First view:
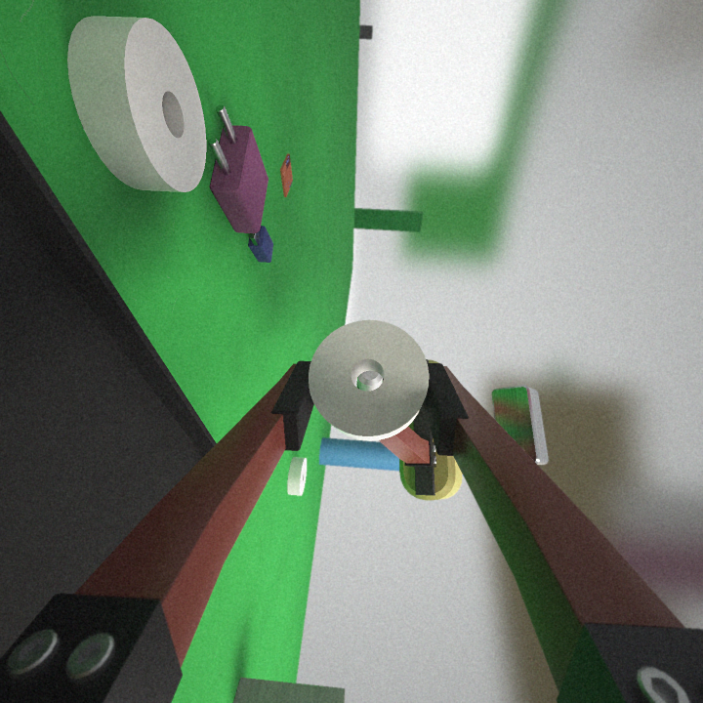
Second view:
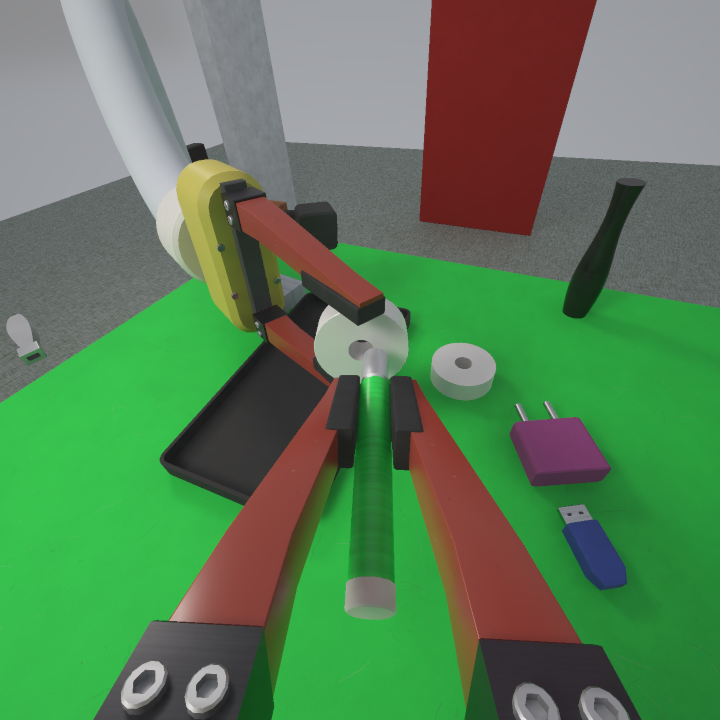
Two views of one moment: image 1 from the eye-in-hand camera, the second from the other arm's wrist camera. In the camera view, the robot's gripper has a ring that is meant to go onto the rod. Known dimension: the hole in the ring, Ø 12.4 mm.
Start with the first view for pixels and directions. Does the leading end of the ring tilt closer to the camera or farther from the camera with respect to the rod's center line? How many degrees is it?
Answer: Farther, 1.0 degrees
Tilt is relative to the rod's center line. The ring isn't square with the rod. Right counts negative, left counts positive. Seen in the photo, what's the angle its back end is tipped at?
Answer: 3.5°
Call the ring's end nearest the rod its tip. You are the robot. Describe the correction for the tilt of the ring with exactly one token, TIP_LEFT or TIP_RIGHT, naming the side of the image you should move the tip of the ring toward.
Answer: TIP_LEFT
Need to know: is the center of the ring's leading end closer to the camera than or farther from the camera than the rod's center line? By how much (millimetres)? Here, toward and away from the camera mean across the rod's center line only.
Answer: Closer, 7 mm
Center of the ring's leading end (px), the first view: (369, 385)
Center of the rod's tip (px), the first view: (370, 371)
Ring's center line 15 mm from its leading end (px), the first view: (367, 375)
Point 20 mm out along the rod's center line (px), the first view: (370, 355)
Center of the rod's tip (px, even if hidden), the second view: (375, 354)
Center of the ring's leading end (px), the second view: (361, 350)
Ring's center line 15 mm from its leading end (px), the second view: (362, 332)
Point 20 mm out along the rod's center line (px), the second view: (376, 328)
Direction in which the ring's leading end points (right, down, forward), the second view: [-0.03, 0.62, -0.78]
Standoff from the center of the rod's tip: 3 mm
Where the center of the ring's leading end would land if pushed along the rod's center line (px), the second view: (361, 354)
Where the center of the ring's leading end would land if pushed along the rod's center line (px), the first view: (369, 386)
